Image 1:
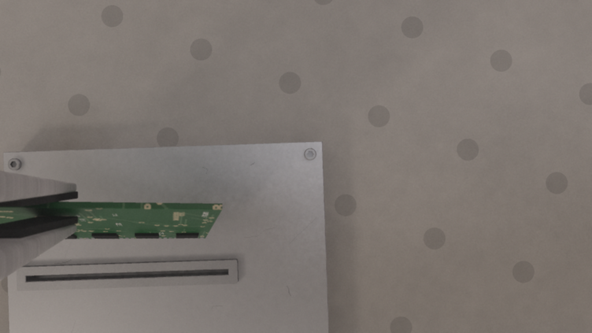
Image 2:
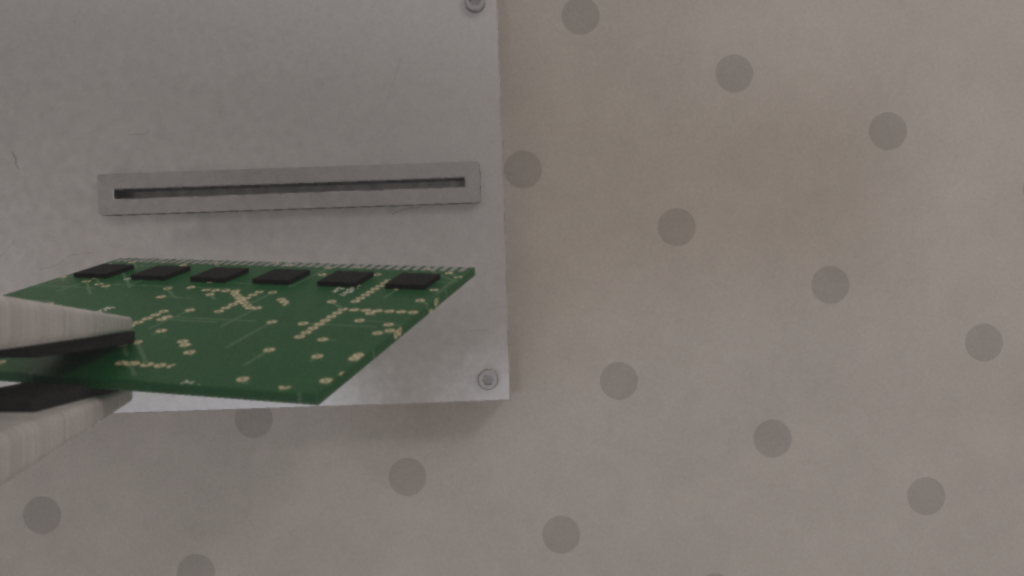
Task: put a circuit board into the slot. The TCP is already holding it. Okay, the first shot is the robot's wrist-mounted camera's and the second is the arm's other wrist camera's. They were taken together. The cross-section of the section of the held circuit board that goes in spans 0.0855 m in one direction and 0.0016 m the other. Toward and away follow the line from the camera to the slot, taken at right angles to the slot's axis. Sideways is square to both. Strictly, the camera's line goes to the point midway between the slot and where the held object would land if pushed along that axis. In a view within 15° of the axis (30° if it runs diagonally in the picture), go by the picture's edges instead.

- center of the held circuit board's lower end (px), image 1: (90, 237)
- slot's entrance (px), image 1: (127, 275)
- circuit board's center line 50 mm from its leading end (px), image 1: (60, 216)
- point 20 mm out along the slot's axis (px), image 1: (107, 287)
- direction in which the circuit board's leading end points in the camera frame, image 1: [-0.25, 0.26, 0.93]
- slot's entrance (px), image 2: (288, 188)
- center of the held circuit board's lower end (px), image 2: (288, 265)
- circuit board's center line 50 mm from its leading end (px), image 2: (130, 337)
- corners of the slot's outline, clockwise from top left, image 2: (119, 189), (458, 177), (458, 187), (119, 198)
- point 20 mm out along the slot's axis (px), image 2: (263, 176)
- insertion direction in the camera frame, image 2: [0.00, 0.00, 1.00]
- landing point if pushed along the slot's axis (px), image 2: (313, 268)
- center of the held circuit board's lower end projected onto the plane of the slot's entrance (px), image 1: (113, 229)
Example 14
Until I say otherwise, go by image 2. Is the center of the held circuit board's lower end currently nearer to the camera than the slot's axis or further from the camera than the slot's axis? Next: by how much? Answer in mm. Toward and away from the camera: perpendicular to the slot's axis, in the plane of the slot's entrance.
nearer, 11.1 mm
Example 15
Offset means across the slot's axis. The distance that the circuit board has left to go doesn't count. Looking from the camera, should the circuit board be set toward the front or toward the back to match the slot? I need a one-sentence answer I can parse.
It should be set toward the back.
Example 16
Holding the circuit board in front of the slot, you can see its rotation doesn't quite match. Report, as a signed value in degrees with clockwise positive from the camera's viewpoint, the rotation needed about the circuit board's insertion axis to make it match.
-2 degrees
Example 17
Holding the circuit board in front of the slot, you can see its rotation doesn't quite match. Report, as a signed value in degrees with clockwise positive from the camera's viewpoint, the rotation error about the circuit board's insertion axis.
+2 degrees
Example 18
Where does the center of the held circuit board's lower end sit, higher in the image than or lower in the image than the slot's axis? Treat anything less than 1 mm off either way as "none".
lower
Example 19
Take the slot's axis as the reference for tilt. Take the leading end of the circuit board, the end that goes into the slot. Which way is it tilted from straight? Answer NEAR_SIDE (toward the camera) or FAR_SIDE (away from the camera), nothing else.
NEAR_SIDE
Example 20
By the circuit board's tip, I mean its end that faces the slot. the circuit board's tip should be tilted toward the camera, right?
no
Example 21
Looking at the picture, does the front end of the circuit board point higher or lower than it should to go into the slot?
higher
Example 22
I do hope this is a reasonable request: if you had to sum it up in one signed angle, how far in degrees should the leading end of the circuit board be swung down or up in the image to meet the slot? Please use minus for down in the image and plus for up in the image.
-18°
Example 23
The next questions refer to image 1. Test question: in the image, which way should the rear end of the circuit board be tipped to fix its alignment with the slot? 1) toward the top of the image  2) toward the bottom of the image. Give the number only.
2
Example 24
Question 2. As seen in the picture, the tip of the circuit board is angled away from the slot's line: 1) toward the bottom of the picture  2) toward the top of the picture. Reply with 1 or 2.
1
